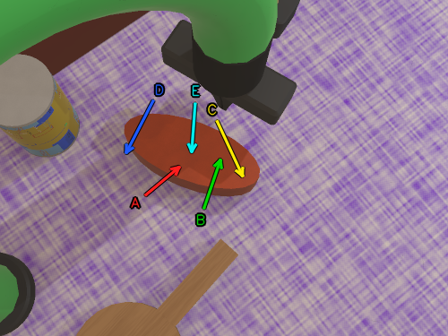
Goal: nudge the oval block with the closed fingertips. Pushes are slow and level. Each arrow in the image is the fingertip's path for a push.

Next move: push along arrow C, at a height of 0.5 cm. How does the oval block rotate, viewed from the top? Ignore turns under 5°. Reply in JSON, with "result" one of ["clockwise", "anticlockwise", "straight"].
{"result": "clockwise"}
